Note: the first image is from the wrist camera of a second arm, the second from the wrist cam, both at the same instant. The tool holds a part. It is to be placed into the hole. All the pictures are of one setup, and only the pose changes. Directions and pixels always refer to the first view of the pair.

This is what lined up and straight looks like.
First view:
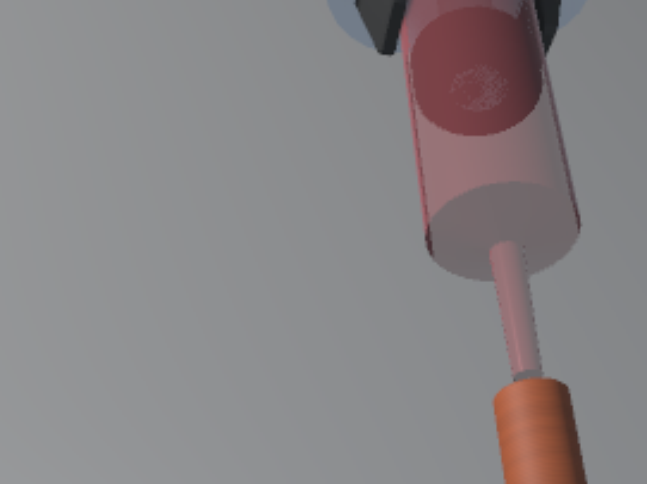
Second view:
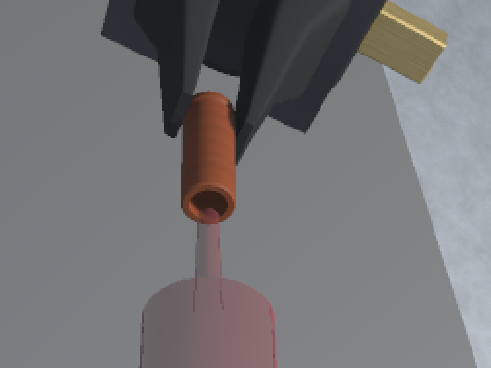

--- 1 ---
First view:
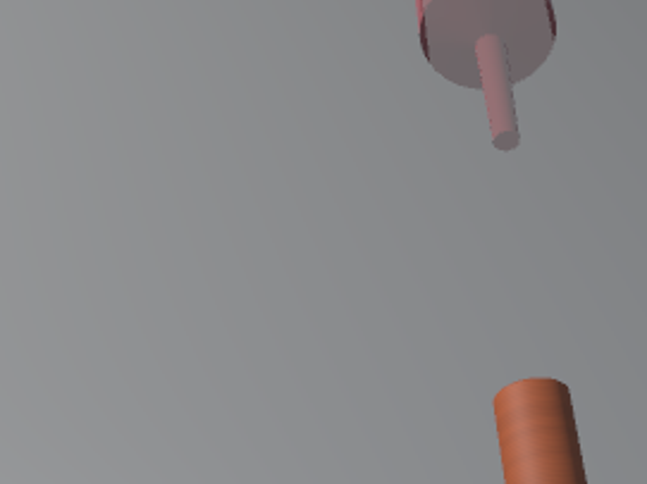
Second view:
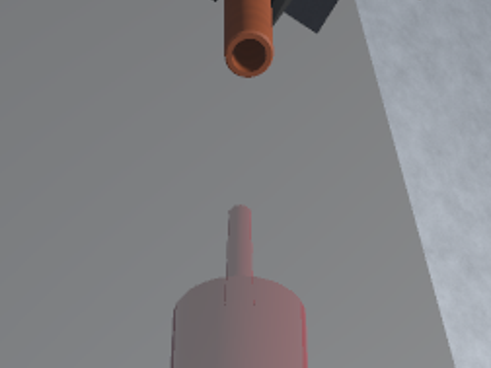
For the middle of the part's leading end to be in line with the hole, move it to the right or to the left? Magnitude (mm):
left, 2.8 mm
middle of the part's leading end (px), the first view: [506, 141]
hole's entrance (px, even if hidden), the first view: [531, 395]
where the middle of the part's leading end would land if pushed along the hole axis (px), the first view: [552, 393]

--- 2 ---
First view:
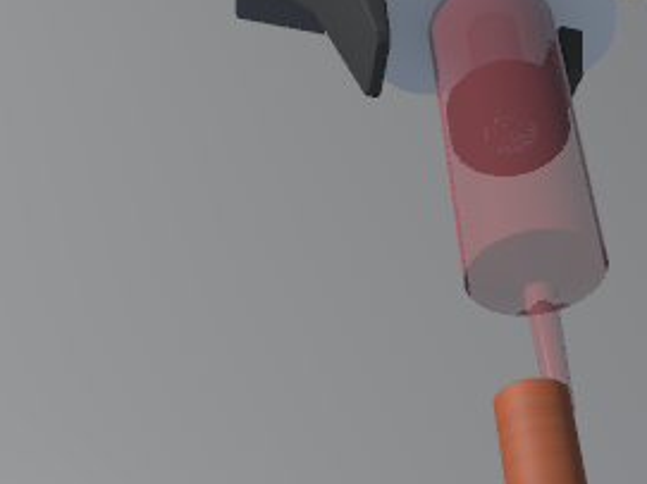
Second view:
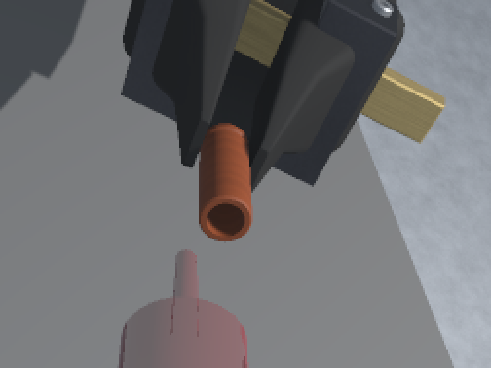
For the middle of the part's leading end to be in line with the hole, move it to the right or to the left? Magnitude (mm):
left, 3.8 mm
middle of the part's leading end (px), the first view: [561, 410]
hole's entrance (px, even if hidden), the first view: [531, 395]
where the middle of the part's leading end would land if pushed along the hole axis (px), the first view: [563, 420]

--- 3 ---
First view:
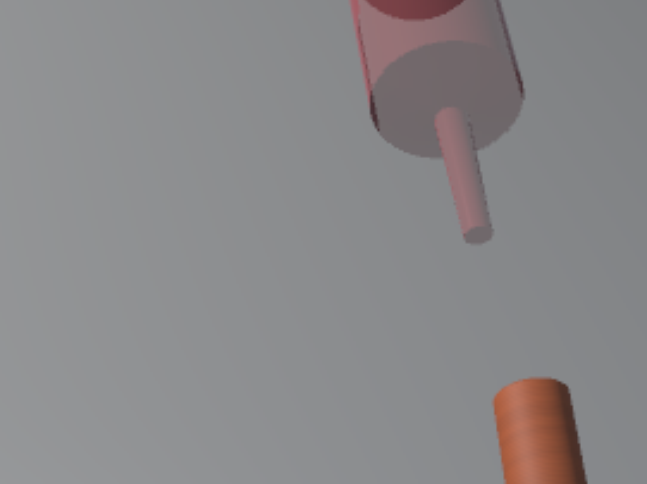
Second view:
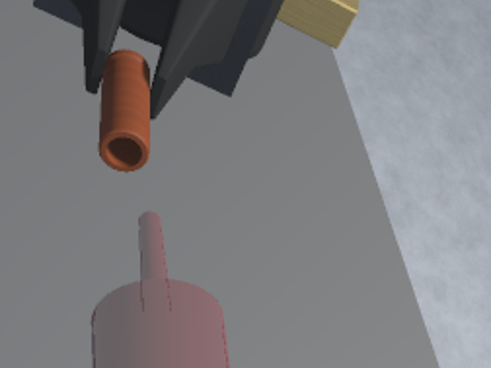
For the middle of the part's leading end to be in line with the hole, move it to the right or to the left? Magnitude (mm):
right, 3.6 mm
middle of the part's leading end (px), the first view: [478, 235]
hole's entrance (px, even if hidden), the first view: [531, 395]
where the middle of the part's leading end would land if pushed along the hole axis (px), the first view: [500, 377]

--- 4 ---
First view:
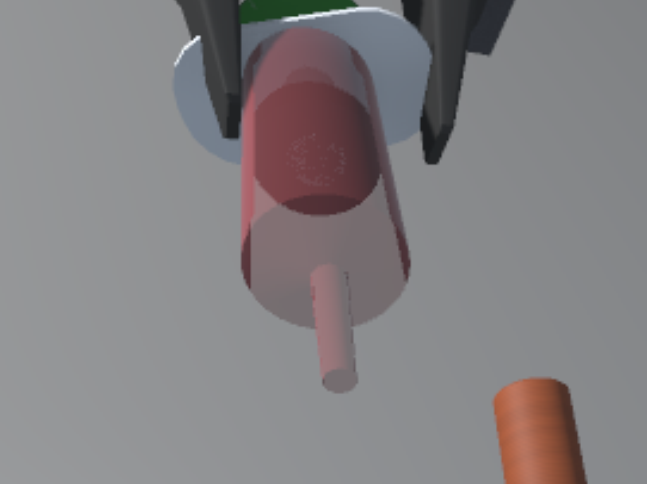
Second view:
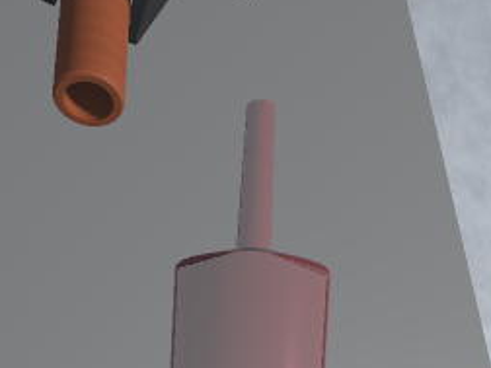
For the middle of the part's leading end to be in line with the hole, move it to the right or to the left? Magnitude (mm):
right, 23.7 mm
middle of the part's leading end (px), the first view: [339, 381]
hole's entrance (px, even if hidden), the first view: [531, 395]
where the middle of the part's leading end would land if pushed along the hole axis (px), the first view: [340, 386]

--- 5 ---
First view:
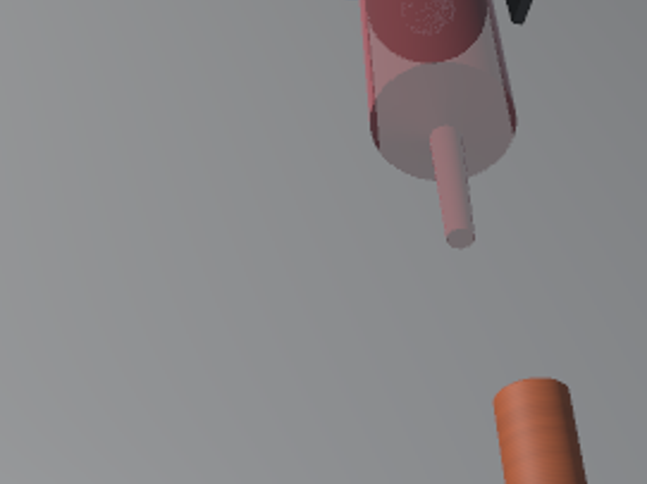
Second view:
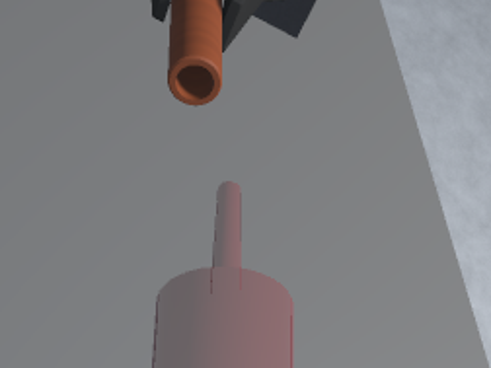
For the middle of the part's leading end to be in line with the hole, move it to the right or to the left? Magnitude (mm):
right, 6.2 mm
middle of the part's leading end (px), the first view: [460, 238]
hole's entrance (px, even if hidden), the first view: [531, 395]
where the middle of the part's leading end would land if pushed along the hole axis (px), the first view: [483, 395]
